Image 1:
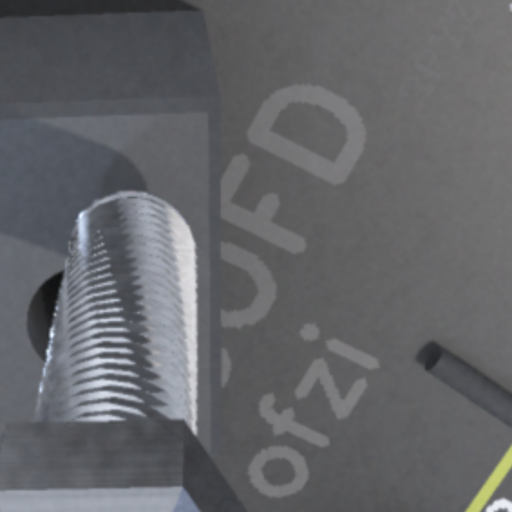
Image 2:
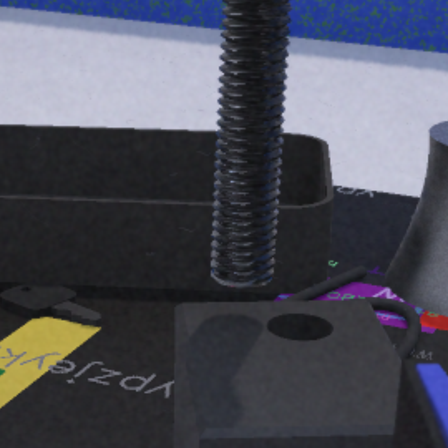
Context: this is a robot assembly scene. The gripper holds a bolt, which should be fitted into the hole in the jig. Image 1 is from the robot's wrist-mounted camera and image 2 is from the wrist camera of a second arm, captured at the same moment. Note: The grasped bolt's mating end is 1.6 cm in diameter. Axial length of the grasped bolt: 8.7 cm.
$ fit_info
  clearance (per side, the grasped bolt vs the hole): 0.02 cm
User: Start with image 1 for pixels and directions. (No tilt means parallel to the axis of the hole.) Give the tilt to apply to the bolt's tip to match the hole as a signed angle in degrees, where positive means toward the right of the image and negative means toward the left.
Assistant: -2°

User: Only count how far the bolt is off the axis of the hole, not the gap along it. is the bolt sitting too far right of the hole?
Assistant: yes

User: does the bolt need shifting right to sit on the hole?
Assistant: no

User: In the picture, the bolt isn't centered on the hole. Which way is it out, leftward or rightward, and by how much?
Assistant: Rightward, 6 mm

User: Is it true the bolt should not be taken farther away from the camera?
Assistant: No

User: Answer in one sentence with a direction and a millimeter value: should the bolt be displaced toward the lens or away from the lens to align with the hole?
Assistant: It should be displaced 14 mm away from the lens.
